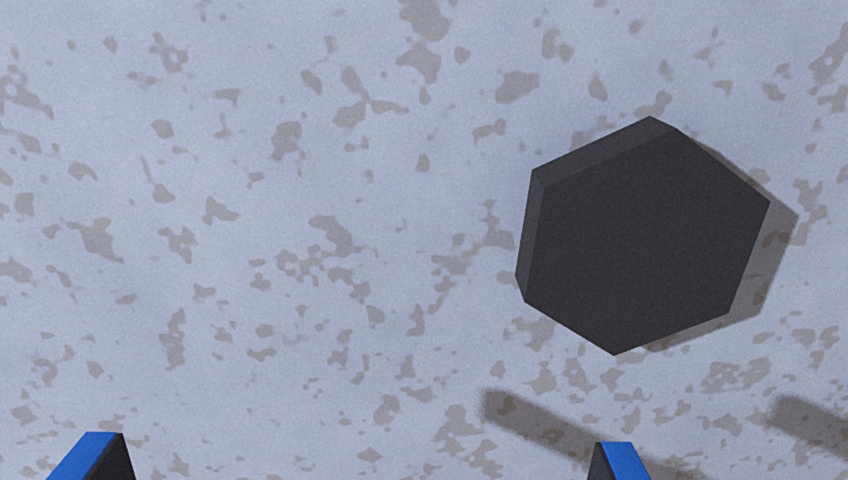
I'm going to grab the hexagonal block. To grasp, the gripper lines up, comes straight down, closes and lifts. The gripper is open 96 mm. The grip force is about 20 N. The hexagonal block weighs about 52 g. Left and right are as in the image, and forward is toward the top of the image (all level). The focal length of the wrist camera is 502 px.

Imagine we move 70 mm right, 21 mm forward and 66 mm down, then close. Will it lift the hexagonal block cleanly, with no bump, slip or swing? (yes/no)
yes

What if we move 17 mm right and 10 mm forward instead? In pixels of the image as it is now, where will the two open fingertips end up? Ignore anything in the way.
(201, 421) and (677, 430)

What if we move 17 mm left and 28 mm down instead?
(120, 369) and (491, 377)

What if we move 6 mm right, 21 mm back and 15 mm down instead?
(207, 469) and (585, 476)

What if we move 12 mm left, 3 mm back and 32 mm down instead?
(150, 369) and (507, 377)
